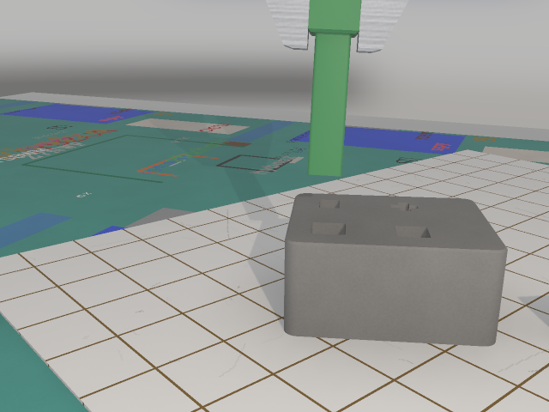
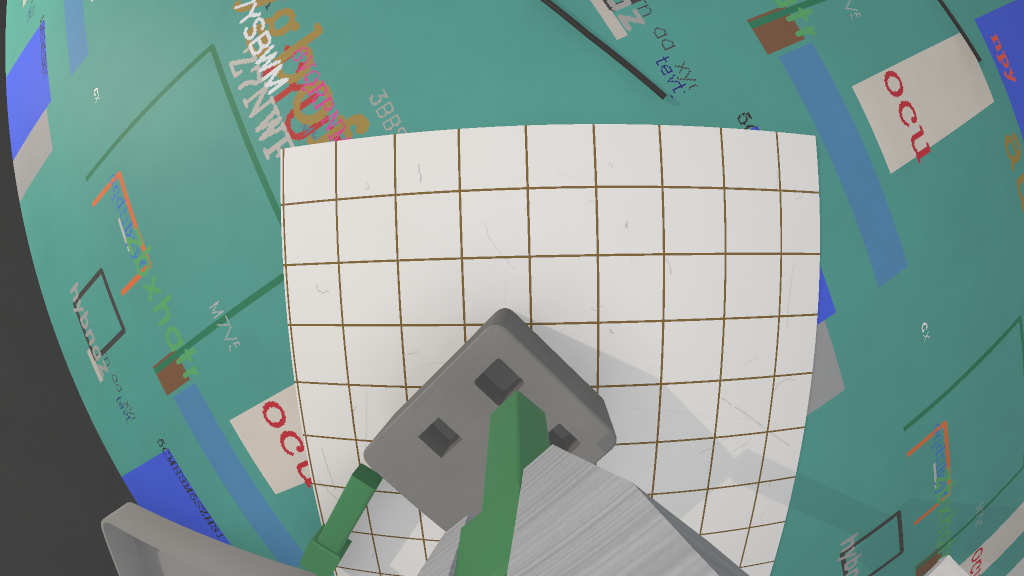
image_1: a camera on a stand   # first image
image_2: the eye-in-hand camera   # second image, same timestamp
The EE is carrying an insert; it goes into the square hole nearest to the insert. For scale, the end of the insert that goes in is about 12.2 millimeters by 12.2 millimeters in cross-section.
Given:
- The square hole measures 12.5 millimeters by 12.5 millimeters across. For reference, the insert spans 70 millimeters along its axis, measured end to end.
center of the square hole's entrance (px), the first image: [328, 228]
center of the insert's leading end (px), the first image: [324, 173]
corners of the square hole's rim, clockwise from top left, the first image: [311, 222], [345, 223], [345, 235], [310, 233]
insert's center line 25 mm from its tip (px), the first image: [328, 103]
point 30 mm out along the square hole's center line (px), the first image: [331, 146]
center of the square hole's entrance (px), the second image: [499, 382]
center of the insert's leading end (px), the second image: [517, 415]
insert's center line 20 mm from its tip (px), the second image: [518, 451]
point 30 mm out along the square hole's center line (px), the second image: [488, 416]
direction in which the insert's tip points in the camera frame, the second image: [0.00, -0.22, 0.98]
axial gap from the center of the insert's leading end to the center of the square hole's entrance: 18.2 mm
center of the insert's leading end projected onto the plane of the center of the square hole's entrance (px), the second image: [521, 395]
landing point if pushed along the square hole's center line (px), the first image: [322, 220]
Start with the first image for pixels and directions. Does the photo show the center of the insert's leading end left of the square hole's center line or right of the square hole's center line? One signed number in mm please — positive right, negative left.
-2.0
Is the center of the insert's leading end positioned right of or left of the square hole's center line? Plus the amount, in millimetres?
2.0 mm left
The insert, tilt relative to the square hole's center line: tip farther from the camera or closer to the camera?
closer
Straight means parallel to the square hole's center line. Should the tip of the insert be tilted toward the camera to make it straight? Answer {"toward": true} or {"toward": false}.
{"toward": false}
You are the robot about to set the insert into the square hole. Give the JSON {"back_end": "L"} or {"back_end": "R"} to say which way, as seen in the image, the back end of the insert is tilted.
{"back_end": "R"}
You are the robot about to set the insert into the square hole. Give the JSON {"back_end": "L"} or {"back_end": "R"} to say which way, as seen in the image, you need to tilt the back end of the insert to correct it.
{"back_end": "L"}
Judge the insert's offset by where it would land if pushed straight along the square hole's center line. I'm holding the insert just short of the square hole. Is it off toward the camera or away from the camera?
It's off away from the camera.
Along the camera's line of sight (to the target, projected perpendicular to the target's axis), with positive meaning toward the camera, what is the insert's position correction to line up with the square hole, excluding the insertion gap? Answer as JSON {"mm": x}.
{"mm": 8.2}
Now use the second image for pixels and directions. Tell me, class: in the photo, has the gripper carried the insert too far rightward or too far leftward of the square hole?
It has carried it too far rightward.
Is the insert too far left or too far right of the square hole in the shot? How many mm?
Right, 8.0 mm
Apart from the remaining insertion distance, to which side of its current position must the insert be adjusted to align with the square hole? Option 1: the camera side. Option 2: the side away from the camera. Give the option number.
1
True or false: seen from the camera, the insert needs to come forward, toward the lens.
True
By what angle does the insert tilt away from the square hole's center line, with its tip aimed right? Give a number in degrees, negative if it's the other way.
-5
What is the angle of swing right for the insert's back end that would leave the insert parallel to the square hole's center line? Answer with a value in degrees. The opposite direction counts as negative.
-5
